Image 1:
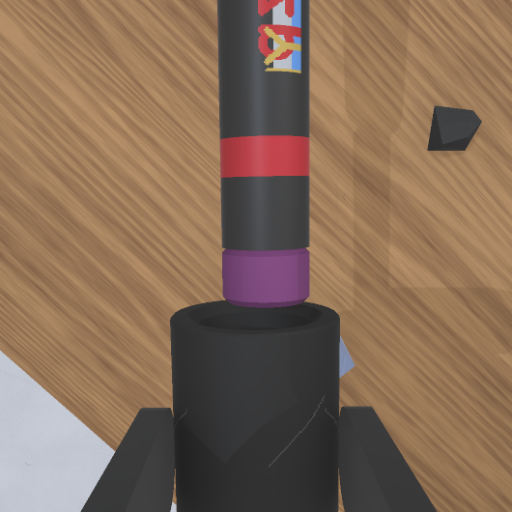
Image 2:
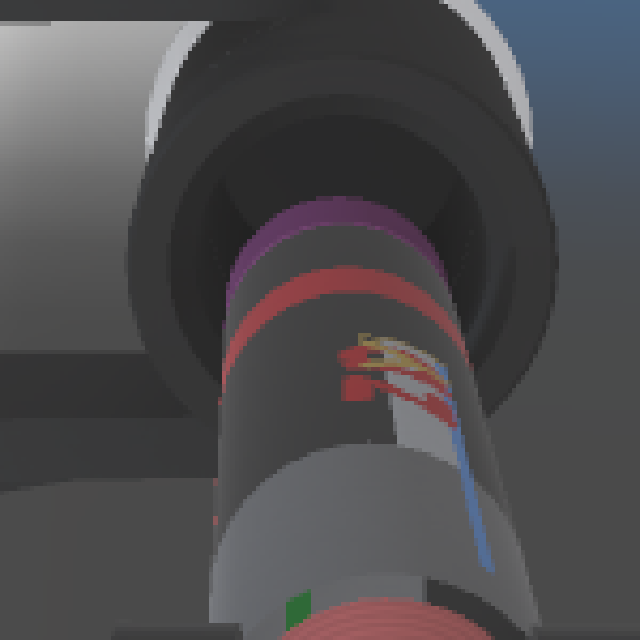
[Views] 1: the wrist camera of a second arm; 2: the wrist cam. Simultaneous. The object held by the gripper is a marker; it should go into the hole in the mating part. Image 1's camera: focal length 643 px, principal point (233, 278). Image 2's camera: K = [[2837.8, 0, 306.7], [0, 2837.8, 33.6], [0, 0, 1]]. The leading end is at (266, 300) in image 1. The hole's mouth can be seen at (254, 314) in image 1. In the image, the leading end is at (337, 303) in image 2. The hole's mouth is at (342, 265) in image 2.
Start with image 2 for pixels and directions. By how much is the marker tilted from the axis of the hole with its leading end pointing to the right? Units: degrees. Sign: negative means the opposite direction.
-1

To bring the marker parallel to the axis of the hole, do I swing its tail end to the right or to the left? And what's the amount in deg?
1 degree left

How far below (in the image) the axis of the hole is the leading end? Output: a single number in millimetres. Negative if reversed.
2.0

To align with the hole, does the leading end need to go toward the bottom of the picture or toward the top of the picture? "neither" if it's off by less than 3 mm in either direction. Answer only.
neither
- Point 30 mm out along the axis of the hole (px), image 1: (252, 137)
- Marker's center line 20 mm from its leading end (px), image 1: (265, 183)
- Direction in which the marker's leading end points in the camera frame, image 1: [0.02, 0.99, 0.14]
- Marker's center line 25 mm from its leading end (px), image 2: (349, 407)
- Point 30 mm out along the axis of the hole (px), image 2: (345, 386)
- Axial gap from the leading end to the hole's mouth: 2.4 mm
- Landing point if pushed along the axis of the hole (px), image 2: (337, 294)
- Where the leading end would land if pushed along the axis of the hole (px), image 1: (266, 314)

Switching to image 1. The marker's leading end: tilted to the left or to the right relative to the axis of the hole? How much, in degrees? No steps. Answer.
0 degrees
